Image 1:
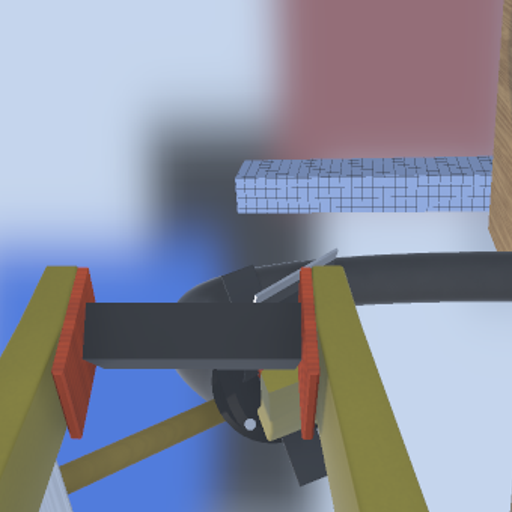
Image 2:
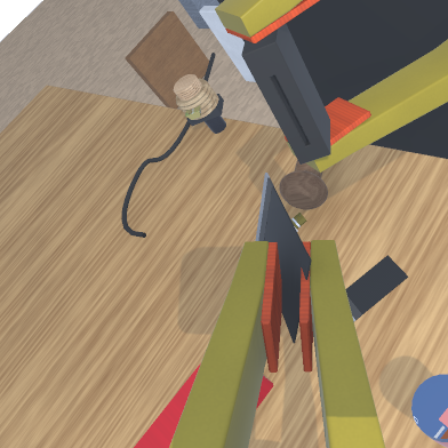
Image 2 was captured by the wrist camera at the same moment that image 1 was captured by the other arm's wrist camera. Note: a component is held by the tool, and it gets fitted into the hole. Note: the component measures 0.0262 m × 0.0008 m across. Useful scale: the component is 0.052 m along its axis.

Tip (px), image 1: (297, 271)
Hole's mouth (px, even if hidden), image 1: (207, 344)
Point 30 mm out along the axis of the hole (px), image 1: (213, 357)
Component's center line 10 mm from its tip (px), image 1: (293, 292)
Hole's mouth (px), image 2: (291, 112)
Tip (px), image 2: (261, 208)
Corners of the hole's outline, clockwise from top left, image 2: (270, 77), (274, 75), (310, 144), (305, 146)
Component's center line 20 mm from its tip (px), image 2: (274, 239)
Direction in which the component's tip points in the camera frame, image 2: [-0.30, -0.49, 0.82]
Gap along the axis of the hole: 14.4 mm
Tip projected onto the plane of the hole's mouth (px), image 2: (264, 181)
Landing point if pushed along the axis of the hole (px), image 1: (301, 258)
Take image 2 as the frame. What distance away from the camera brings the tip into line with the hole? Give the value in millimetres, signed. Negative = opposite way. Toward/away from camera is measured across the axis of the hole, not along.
-29.0
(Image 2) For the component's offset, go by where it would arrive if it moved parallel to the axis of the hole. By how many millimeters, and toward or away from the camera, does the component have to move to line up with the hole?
29.0 mm toward the camera.
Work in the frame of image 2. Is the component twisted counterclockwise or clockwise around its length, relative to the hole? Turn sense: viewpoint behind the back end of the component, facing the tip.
Clockwise
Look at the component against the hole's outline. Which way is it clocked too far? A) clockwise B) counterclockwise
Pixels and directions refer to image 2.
A
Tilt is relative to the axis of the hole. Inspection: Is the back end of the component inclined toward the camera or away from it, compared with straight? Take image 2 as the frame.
The back end is inclined 14° toward the camera.
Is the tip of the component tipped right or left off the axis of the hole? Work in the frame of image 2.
Left
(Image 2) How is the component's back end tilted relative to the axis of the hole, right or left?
Right
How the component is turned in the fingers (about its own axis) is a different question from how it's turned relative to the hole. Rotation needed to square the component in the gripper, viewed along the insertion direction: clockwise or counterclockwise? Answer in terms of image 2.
Counterclockwise
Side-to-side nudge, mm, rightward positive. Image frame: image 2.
6.4 mm
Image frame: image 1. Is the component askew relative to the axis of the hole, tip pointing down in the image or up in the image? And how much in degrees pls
20° up
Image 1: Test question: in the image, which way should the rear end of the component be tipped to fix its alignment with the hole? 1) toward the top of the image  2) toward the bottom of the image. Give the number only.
1
